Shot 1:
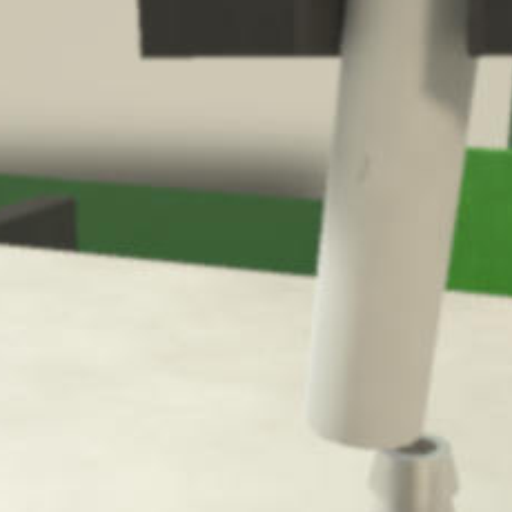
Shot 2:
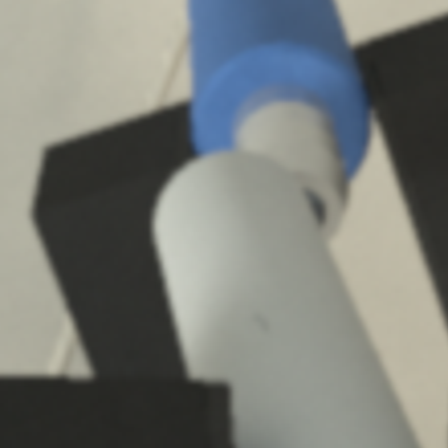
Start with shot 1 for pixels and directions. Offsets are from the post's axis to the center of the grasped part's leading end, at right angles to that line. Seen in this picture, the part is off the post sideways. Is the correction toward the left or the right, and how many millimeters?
Toward the right, 4.8 mm
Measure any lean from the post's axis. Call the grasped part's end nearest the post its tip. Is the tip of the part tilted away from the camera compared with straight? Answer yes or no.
yes
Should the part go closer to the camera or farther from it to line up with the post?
Closer
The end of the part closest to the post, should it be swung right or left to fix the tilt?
It should be swung right.
